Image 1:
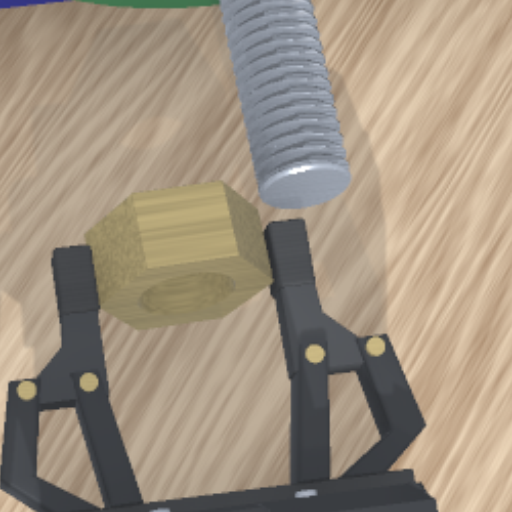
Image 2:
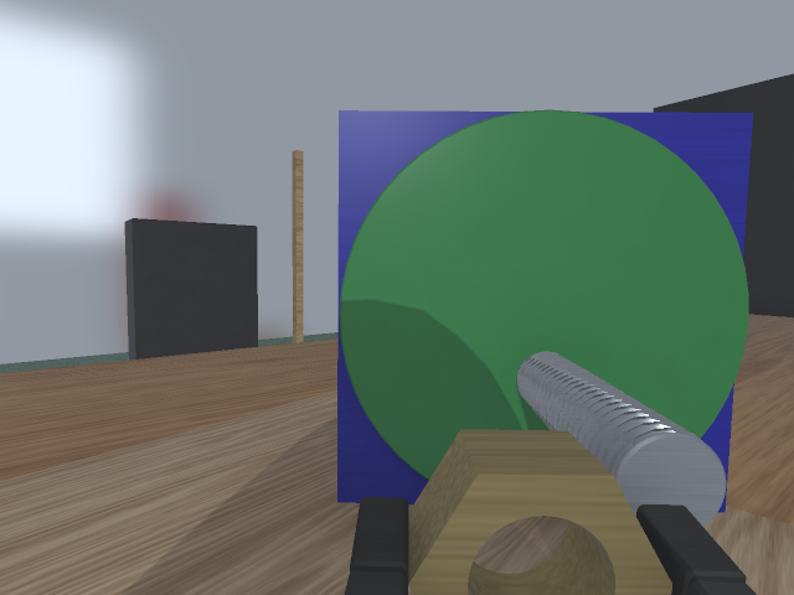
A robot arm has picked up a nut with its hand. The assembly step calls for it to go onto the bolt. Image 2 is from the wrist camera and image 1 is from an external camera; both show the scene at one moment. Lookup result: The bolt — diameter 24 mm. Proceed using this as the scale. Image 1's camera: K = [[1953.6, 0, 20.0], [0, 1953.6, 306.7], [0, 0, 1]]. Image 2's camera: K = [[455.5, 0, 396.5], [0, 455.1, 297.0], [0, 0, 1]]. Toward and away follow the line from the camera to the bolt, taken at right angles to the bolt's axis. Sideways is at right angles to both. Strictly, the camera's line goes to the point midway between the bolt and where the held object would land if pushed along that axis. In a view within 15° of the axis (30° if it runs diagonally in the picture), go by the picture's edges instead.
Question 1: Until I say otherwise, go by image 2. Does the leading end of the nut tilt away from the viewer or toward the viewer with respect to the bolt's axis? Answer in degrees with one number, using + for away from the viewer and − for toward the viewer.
-1
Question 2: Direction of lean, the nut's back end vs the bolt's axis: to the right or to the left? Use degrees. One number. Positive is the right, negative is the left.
+1
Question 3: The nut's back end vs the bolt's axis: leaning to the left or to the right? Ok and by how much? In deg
1° right
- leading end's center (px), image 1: (171, 220)
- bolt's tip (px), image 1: (305, 189)
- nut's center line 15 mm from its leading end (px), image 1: (182, 274)
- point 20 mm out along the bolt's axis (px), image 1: (321, 261)
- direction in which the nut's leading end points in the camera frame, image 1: [-0.16, -0.91, 0.39]
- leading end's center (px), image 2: (510, 518)
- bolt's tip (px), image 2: (672, 487)
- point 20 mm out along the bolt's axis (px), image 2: (742, 546)
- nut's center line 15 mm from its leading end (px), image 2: (531, 565)
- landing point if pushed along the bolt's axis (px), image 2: (510, 516)
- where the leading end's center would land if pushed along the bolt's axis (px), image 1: (170, 218)
